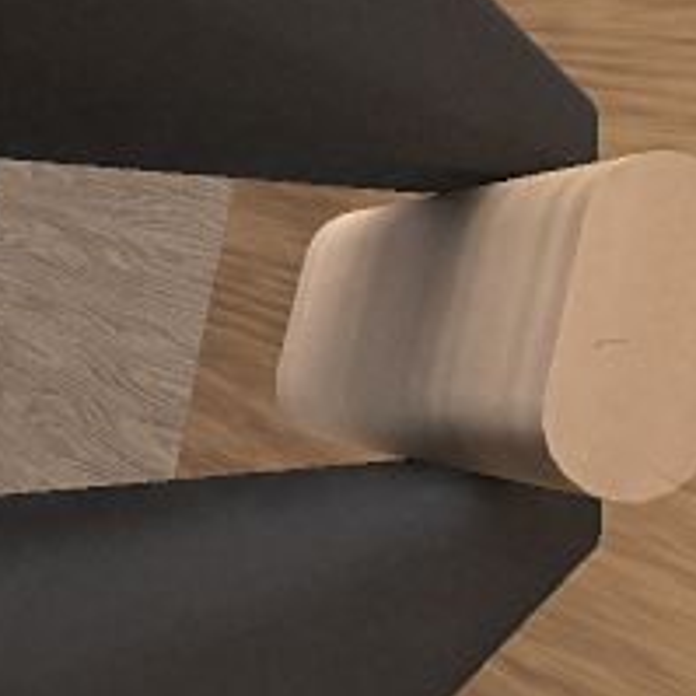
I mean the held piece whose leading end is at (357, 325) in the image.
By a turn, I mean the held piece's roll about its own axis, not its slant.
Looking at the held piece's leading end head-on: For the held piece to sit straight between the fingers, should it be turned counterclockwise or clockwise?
Clockwise

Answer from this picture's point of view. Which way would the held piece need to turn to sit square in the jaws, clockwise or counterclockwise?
Counterclockwise
